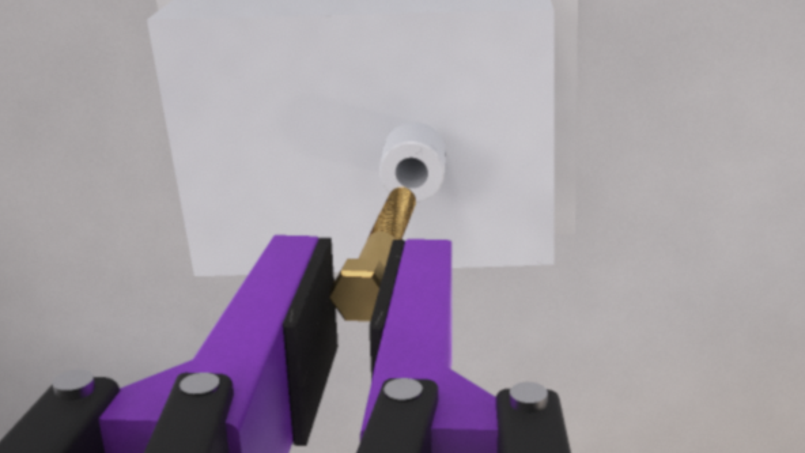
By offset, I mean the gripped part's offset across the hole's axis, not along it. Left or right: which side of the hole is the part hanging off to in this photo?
left
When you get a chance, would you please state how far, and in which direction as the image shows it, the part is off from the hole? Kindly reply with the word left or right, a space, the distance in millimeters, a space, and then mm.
left 1.1 mm
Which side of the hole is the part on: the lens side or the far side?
the far side
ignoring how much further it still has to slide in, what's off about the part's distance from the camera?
it's too far
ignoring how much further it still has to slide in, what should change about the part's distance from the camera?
make it closer
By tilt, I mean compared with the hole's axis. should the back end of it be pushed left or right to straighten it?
right
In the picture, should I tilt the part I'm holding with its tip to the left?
Yes
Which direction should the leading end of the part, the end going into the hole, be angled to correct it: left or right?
left
